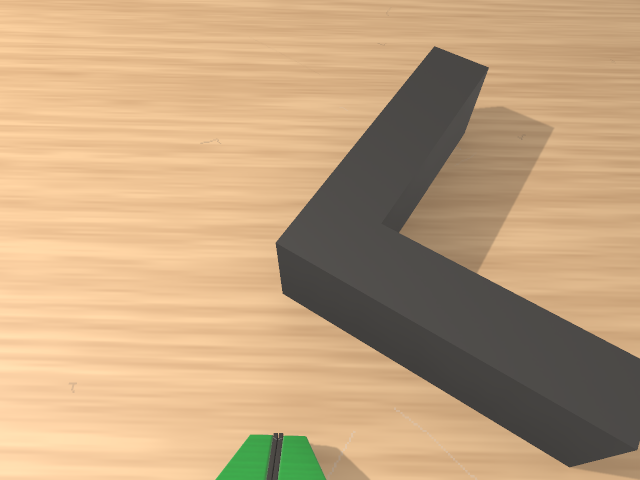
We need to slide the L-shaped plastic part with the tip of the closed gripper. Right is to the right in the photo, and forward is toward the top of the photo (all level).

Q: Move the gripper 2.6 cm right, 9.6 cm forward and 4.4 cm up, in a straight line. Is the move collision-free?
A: No
